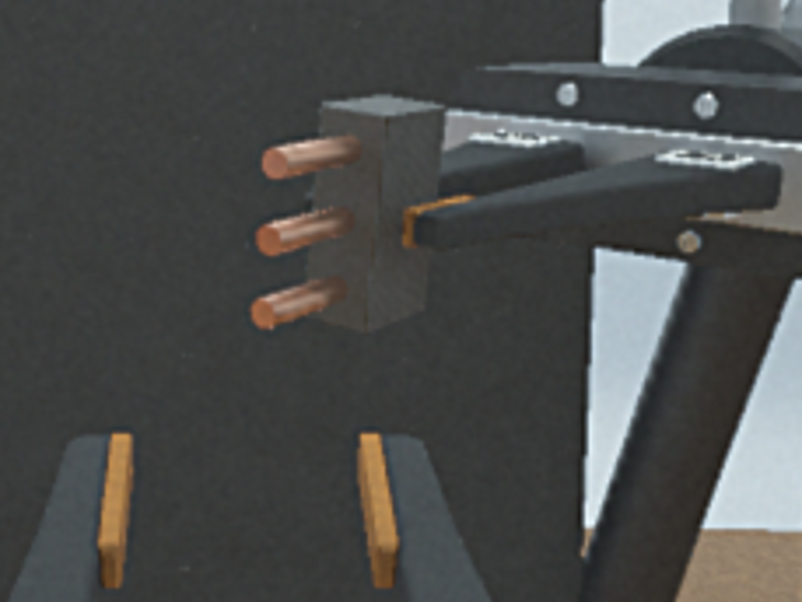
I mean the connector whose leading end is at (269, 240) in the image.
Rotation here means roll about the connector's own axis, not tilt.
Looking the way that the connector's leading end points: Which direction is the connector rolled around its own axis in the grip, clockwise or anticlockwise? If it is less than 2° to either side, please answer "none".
Anticlockwise
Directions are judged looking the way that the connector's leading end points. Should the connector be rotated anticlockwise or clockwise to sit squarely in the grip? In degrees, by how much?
3.6° clockwise
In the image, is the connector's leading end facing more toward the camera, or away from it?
Toward
